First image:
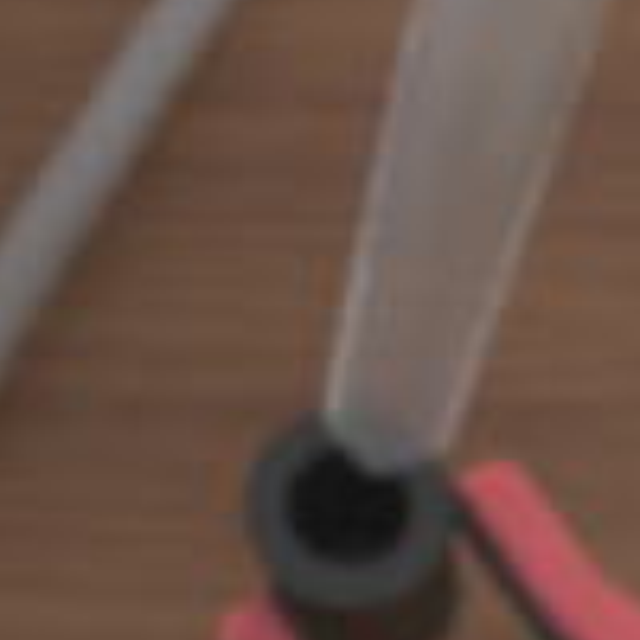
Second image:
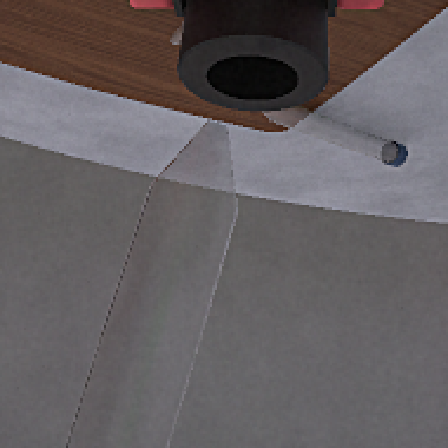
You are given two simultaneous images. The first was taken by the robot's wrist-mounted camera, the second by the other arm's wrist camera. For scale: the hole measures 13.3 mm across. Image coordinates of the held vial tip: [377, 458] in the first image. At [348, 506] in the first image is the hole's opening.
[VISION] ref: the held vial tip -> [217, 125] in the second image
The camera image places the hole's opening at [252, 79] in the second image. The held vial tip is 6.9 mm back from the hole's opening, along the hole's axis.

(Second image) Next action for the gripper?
Swing the held vial's rear end 13° right and 6° to the near side, pivoting on its tip. Move the held vial 5 mm right and 2 mm to the near side. Then slide it straight in.
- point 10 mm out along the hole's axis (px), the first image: [342, 484]
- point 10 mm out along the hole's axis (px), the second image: [249, 143]
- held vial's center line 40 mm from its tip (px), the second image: [130, 401]
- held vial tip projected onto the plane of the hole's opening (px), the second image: [221, 83]
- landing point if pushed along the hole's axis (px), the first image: [380, 474]
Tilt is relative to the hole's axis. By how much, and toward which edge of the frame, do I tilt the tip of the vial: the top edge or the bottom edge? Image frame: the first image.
12° toward the top edge
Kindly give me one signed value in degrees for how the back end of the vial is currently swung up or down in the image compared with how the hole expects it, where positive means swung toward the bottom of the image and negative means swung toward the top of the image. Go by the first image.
-12°
